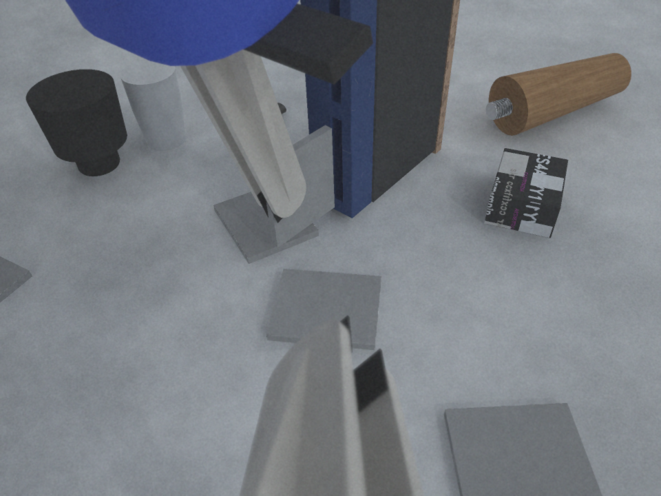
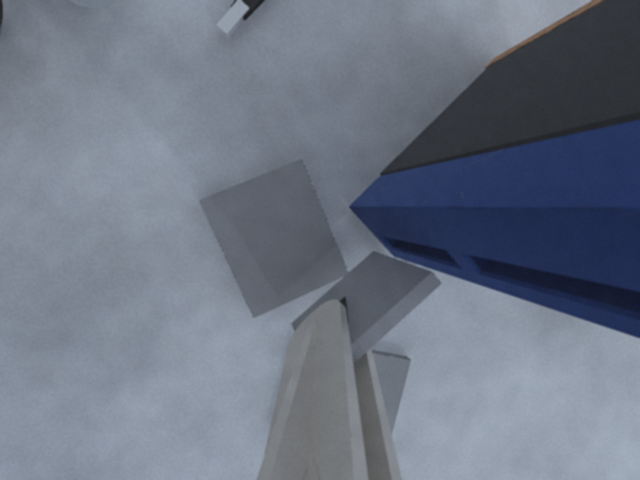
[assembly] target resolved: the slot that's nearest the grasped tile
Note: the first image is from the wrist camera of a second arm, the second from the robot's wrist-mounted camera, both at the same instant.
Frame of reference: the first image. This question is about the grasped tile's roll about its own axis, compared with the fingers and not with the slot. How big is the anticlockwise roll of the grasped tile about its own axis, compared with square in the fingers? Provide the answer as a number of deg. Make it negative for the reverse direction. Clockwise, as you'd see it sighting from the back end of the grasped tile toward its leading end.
0.0

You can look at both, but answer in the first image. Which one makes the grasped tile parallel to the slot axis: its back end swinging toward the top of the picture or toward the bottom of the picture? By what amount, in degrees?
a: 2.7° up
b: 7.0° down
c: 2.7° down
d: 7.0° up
c

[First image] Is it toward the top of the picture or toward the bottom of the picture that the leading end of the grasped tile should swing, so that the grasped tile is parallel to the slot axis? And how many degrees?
up, 2.7°

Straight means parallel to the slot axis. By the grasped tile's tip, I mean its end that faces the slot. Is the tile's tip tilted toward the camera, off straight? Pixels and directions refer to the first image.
Yes.

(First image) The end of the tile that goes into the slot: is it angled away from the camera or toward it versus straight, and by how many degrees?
Toward the camera, 2.8°

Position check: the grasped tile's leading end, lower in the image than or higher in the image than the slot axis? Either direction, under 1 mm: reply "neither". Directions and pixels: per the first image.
neither

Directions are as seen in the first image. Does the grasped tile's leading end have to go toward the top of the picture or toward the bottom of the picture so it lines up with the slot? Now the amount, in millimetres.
up, 0.3 mm

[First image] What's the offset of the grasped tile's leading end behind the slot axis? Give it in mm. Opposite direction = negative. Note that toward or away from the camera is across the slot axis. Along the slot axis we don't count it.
-0.5
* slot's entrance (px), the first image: [336, 162]
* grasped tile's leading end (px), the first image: [330, 168]
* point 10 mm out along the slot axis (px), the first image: [322, 173]
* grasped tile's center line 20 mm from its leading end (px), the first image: [298, 189]
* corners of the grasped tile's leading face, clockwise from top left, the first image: [325, 124], [332, 128], [334, 207], [329, 203]
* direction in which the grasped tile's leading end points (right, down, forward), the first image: [0.69, -0.53, 0.50]
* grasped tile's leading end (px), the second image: [401, 264]
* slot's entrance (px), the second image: [413, 249]
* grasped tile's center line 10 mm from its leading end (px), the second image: [375, 287]
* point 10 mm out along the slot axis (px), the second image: [388, 274]
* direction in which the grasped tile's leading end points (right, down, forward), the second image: [0.75, -0.65, 0.10]
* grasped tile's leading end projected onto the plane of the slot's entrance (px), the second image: [414, 250]
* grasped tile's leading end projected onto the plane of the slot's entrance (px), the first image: [338, 162]
